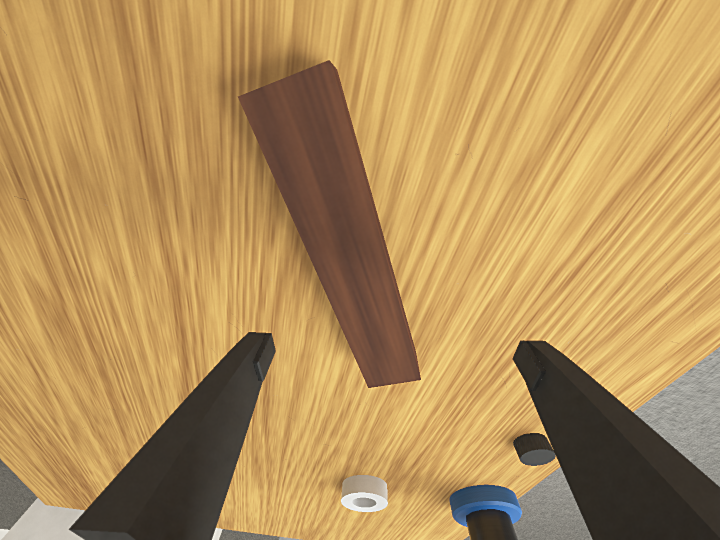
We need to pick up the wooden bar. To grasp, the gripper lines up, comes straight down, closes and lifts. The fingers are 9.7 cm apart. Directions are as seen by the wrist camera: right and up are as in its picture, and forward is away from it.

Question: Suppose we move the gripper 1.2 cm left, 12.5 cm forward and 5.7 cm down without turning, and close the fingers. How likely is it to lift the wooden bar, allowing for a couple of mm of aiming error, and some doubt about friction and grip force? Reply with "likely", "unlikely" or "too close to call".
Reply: unlikely

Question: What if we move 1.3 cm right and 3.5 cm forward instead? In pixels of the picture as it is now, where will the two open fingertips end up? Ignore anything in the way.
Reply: (319, 324) and (501, 329)

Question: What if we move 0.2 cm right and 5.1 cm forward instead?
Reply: (305, 318) and (467, 323)

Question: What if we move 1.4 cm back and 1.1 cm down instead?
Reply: (261, 383) and (538, 393)

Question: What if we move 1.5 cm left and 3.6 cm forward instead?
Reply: (266, 324) and (447, 329)
